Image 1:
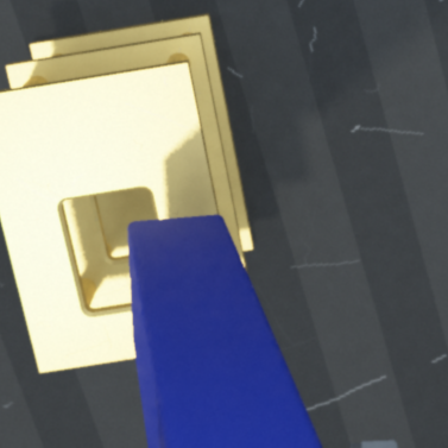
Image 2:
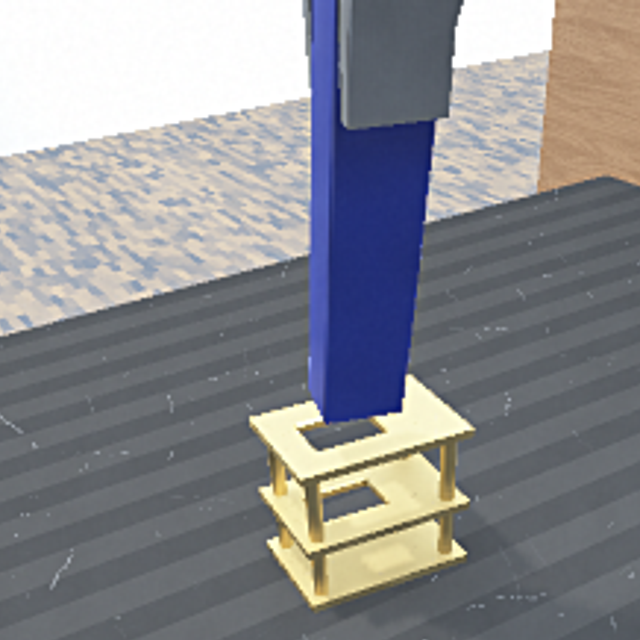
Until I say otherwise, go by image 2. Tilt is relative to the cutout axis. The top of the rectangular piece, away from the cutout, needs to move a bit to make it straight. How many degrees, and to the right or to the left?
5° to the left
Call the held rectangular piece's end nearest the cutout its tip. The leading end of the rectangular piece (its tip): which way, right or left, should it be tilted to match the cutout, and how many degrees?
Right, 5°
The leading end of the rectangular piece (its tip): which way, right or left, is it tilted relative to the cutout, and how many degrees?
Left, 5°
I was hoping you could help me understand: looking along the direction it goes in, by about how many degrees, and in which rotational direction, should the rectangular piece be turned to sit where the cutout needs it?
9° counterclockwise
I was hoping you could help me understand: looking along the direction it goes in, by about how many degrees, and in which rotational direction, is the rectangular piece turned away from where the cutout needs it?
9° clockwise
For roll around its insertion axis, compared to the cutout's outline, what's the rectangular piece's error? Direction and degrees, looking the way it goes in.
Clockwise 9°
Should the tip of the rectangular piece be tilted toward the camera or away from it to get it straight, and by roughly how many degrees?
Toward the camera, 11°
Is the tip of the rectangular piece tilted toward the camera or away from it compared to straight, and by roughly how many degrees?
Away from the camera, 11°
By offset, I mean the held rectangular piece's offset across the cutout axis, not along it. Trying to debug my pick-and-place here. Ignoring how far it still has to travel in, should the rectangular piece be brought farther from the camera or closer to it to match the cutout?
Farther
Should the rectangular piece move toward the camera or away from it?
away
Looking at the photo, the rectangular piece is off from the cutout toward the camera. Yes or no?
Yes
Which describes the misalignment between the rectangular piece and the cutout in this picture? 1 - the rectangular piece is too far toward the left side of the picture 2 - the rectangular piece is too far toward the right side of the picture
2
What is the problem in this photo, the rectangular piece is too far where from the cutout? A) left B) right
B
